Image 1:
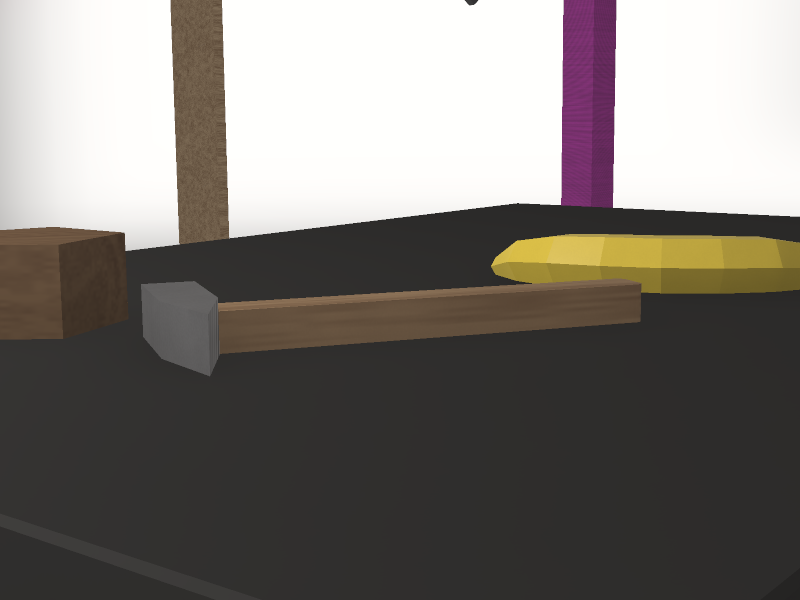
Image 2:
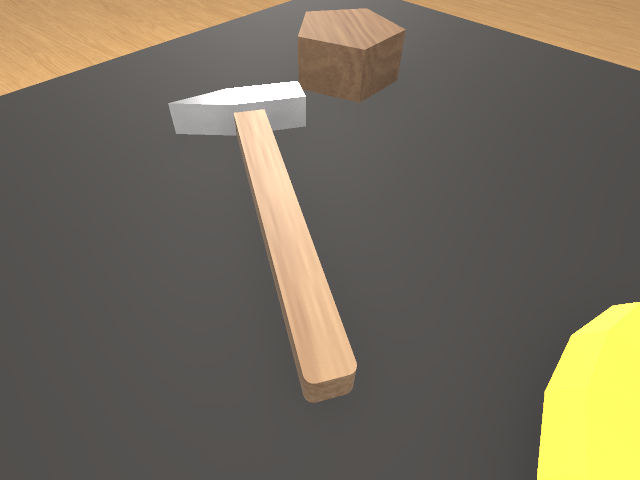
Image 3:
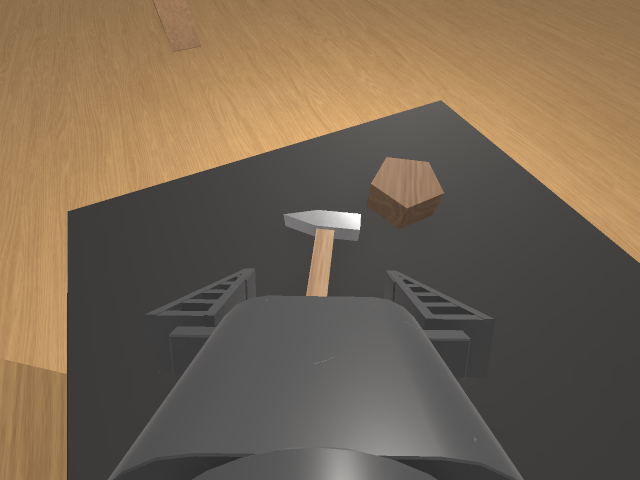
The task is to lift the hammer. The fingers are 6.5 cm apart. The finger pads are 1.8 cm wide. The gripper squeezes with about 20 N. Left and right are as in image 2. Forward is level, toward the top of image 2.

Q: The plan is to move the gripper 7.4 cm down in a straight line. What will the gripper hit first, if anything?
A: Nothing
